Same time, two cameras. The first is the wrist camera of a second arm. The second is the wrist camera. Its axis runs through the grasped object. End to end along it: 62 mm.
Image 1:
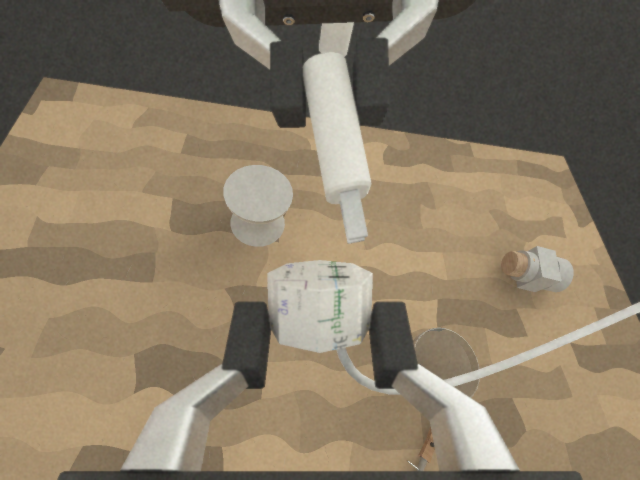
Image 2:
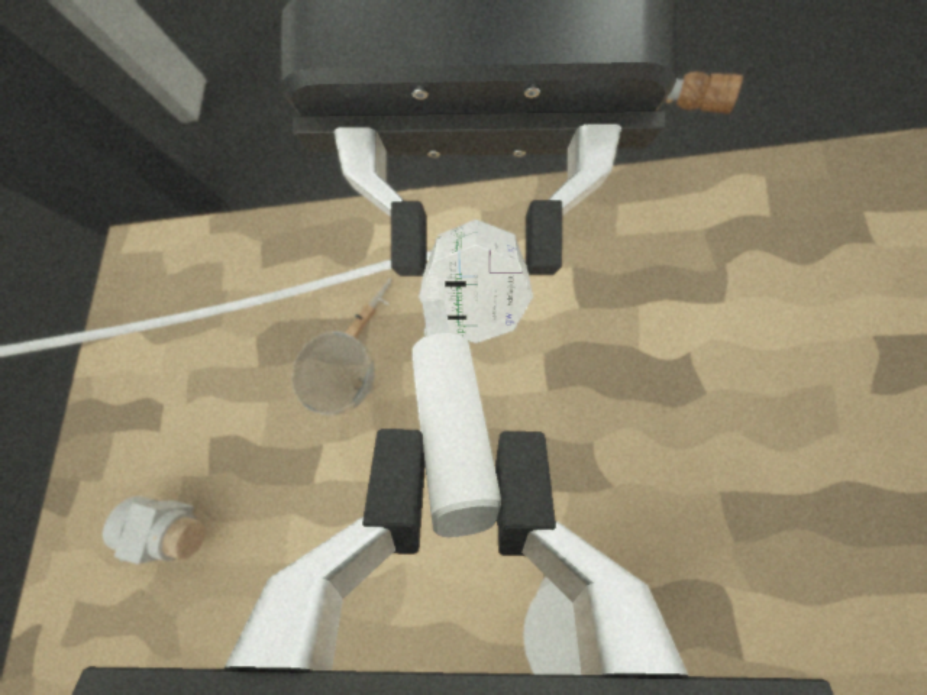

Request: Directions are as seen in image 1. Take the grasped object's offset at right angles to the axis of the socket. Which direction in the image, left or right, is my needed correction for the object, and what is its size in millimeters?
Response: Left, 7 mm
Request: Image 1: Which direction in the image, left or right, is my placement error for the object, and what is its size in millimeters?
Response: Right, 7 mm
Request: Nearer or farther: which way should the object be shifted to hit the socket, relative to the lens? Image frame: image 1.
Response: Farther
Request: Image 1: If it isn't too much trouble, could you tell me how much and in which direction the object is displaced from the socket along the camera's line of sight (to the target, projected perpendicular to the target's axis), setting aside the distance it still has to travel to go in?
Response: 1 mm toward the camera
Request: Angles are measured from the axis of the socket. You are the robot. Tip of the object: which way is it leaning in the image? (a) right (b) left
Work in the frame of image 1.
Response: a
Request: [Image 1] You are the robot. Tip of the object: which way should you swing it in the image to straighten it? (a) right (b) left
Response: b
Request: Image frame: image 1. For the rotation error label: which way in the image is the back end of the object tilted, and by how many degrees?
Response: Left, 12°
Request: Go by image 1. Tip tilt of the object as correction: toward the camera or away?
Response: As correction, the tip should be tilted 16° away from the camera.
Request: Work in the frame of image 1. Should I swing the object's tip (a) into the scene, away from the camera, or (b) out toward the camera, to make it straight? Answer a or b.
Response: a
